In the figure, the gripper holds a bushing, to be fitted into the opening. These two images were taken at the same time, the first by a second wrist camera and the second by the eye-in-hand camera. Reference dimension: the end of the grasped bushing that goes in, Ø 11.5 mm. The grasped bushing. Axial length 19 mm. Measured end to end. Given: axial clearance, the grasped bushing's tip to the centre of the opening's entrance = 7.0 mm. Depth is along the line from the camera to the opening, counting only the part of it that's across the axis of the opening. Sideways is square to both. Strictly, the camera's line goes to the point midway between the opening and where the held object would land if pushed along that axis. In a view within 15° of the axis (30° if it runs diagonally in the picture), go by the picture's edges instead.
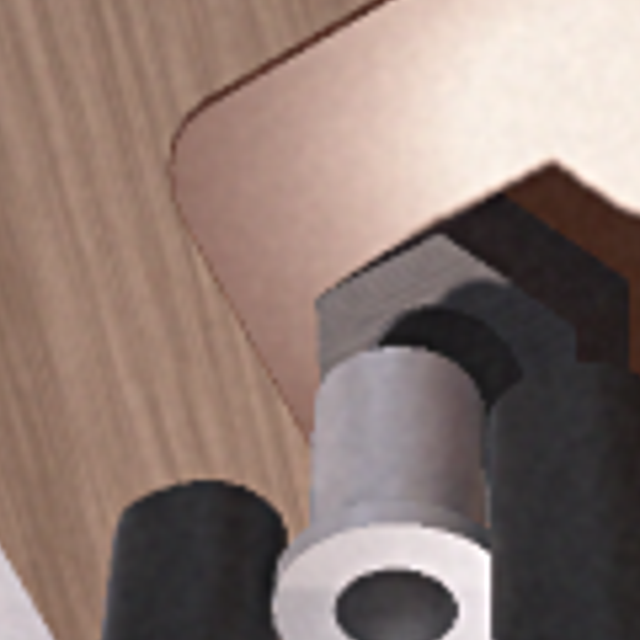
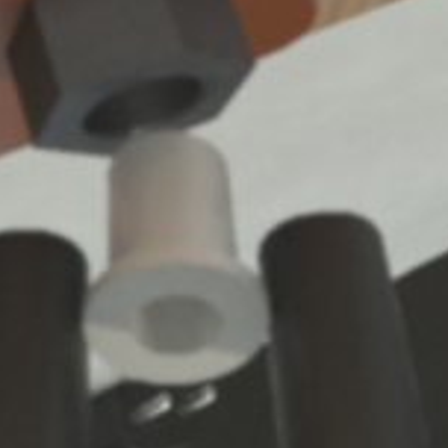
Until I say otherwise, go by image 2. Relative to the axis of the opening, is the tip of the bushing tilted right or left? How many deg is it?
right, 10 degrees
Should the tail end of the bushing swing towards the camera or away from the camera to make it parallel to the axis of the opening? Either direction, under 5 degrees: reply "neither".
away
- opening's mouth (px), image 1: [444, 389]
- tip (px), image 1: [398, 410]
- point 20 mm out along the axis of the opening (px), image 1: [318, 493]
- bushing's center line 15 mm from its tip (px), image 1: [396, 569]
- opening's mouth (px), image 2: [145, 107]
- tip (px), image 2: [167, 177]
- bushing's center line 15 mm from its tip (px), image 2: [174, 294]
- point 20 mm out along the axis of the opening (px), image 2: [212, 302]
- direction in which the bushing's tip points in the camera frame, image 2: [-0.06, -0.54, 0.84]
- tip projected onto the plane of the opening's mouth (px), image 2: [145, 111]
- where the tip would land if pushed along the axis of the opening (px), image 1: [440, 376]
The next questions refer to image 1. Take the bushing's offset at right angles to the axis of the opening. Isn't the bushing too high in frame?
Yes
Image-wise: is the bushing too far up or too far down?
Too far up
